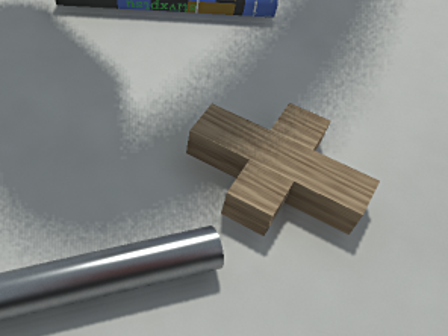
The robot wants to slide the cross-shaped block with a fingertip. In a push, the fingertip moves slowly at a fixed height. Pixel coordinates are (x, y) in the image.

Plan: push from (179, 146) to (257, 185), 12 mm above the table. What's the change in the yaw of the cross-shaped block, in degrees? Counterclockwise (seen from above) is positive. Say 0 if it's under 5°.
15
